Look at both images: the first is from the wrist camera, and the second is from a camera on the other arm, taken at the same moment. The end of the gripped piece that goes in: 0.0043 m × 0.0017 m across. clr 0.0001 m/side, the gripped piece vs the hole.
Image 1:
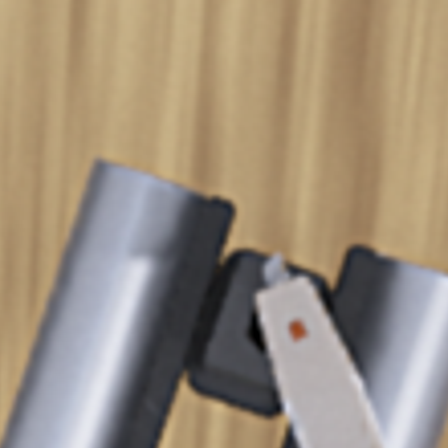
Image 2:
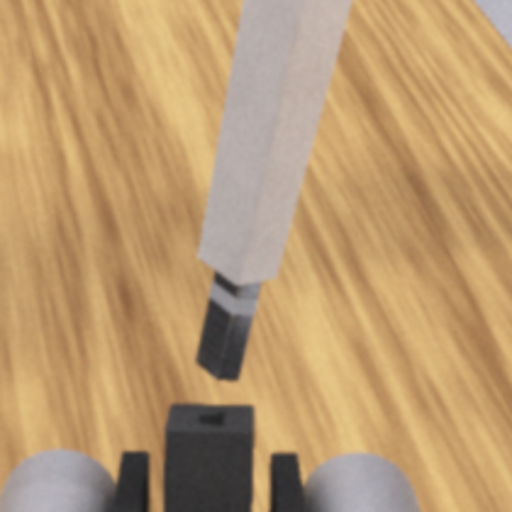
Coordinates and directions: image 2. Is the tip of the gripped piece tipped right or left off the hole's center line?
left
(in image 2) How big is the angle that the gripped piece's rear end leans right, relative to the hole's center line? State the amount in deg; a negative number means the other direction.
10
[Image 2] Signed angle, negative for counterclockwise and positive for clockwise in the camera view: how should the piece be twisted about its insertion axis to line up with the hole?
42°
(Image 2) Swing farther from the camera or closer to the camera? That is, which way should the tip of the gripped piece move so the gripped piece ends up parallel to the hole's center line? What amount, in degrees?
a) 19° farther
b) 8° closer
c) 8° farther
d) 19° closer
d
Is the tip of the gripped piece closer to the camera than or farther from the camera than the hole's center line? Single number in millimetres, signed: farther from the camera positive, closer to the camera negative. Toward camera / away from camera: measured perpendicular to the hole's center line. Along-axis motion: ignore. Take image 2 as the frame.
3.0
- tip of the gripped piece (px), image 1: [279, 281]
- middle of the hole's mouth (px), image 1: [263, 320]
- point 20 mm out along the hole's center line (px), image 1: [273, 299]
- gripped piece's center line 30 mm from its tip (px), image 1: [327, 405]
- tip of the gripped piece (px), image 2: [213, 369]
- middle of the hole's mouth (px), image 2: [211, 417]
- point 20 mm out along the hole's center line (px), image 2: [215, 149]
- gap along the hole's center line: 3.1 mm
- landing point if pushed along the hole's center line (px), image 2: [213, 409]
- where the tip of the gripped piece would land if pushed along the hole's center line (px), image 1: [277, 284]
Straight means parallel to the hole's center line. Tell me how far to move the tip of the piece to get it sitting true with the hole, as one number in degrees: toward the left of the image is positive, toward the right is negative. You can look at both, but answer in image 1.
-4°
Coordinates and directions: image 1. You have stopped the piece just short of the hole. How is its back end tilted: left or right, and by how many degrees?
Right, 4°
